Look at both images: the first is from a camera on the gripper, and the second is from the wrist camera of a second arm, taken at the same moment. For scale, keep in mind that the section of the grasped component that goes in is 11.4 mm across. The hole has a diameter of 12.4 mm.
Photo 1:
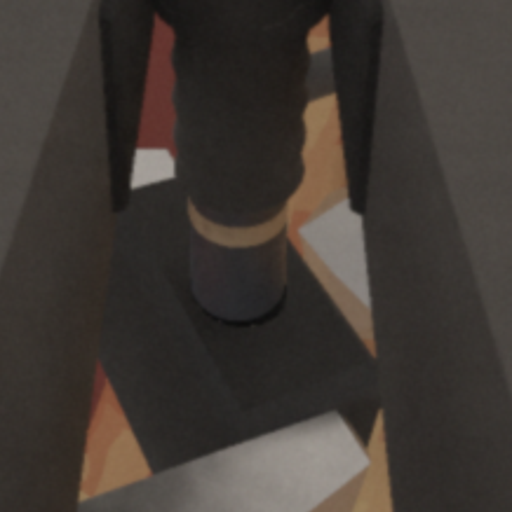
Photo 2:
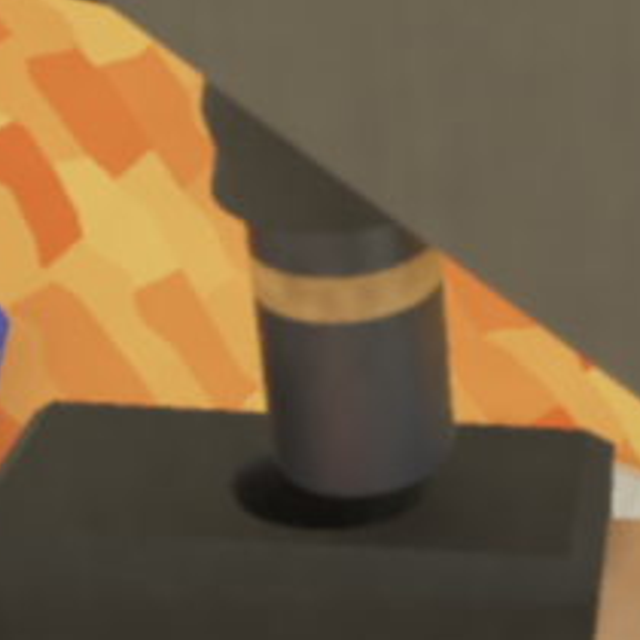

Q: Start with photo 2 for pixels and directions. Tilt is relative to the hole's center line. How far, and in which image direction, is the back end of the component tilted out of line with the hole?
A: 5° to the left
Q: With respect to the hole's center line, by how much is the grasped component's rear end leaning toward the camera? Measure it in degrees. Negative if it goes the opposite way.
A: 6
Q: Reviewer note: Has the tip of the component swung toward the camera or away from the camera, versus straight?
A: The tip has swung 6° away from the camera.
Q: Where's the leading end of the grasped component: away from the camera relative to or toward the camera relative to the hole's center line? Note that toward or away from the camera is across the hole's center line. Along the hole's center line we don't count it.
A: Toward
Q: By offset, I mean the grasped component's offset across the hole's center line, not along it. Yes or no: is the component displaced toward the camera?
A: Yes
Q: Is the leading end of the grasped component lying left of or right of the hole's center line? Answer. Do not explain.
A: Right
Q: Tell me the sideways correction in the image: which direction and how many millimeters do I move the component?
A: Left, 2 mm
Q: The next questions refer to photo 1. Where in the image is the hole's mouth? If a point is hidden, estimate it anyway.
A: (238, 285)
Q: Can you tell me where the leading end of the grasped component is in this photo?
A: (237, 284)
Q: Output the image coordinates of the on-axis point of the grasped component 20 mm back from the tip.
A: (239, 159)
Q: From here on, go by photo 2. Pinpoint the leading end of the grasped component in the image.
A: (364, 446)
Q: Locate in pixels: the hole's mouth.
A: (330, 481)
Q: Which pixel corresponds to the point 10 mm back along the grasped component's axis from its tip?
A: (350, 308)
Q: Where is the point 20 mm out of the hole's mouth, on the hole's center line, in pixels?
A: (329, 189)
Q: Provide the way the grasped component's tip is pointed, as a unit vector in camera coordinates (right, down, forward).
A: [0.00, 0.89, 0.46]
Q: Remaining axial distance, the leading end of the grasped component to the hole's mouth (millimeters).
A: 4 mm
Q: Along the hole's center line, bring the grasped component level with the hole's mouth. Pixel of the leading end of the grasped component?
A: (363, 498)
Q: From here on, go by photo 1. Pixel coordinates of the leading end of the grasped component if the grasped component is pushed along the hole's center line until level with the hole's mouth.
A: (233, 304)
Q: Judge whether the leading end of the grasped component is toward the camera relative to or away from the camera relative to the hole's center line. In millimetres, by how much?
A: 3 mm toward
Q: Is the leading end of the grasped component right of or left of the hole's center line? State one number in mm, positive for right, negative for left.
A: 0
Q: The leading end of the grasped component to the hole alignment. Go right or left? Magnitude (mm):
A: 0 mm
